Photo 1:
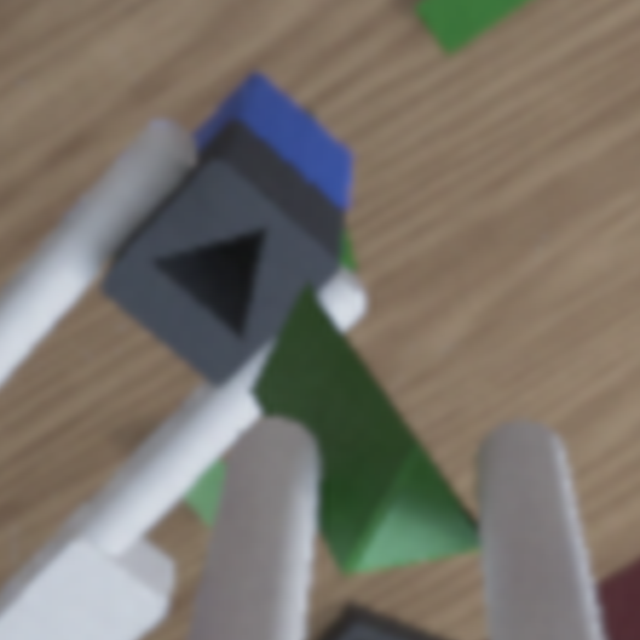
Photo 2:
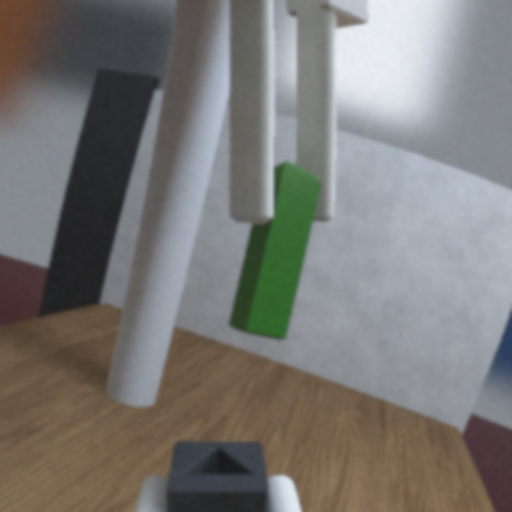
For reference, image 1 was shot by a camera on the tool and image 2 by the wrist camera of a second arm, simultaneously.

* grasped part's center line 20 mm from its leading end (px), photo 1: (351, 414)
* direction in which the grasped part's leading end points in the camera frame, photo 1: [-0.30, -0.33, 0.89]
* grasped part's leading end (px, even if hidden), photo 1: (308, 346)

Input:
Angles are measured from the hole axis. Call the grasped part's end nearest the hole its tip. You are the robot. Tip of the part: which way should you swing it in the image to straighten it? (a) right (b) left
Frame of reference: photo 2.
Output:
a

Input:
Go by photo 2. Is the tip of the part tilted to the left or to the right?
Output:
The tip is tilted to the left.

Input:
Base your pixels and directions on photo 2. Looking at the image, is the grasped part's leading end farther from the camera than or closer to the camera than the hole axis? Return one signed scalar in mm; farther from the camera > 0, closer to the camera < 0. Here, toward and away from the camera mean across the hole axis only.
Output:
13.0

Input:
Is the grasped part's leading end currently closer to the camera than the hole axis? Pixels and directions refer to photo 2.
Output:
no
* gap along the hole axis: 31.9 mm

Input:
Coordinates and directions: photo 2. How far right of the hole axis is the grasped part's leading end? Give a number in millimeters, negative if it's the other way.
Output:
8.6

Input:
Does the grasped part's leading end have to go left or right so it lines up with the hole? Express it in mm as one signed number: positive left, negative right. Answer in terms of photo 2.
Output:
8.6
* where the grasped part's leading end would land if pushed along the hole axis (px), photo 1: (321, 258)
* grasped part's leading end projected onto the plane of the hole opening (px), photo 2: (249, 443)

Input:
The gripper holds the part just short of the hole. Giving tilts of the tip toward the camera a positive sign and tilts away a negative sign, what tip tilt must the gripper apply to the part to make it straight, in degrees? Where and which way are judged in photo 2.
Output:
-12°

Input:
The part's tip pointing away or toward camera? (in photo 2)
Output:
toward
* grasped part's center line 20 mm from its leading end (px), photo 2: (270, 260)

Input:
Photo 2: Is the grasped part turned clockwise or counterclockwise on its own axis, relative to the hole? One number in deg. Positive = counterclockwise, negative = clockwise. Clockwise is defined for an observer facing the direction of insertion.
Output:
44
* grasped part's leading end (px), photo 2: (252, 334)
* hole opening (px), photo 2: (218, 464)
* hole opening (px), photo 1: (218, 277)
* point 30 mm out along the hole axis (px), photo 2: (218, 354)
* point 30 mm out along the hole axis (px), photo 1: (190, 361)

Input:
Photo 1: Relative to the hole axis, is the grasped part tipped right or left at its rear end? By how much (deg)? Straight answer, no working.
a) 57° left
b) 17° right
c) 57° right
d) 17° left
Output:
b
